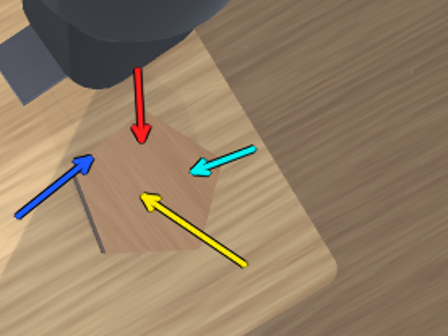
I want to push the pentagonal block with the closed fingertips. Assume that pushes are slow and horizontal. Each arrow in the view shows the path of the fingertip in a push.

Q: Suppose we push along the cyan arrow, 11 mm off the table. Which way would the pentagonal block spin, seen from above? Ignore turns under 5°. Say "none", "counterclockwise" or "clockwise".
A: none
